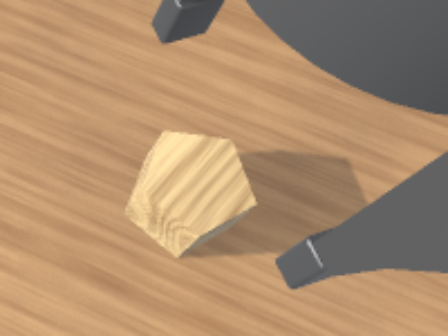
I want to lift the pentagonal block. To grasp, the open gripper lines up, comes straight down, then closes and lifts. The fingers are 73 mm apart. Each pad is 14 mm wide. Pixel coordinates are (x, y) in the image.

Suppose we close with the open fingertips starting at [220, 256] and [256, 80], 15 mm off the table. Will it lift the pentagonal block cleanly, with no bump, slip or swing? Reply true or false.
false
